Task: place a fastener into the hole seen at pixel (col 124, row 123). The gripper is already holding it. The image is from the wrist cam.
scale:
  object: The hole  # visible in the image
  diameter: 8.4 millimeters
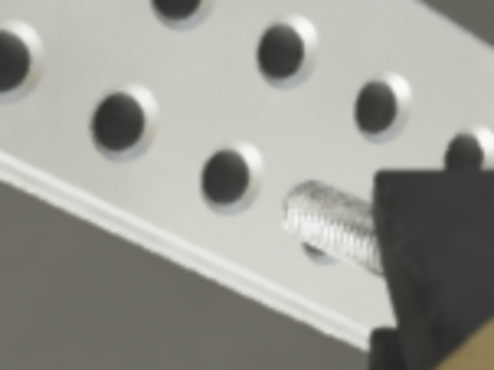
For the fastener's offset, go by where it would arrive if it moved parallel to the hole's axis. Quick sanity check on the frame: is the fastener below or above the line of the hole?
Below

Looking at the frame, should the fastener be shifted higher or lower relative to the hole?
Higher

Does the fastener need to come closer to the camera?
Yes.

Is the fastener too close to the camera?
No.

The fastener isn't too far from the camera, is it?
Yes, it is.

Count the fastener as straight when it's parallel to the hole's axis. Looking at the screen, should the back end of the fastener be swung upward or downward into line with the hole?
upward

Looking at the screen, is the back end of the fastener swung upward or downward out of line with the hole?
downward
